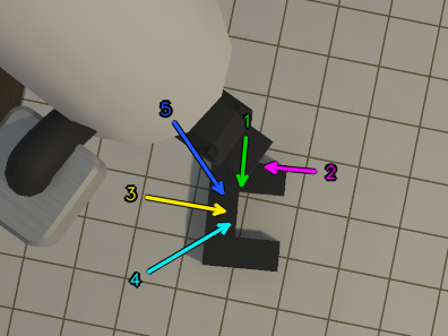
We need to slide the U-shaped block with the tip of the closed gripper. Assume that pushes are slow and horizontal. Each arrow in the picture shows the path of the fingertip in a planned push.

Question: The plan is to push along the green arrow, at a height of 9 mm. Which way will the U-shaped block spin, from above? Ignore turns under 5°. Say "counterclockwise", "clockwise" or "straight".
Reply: straight
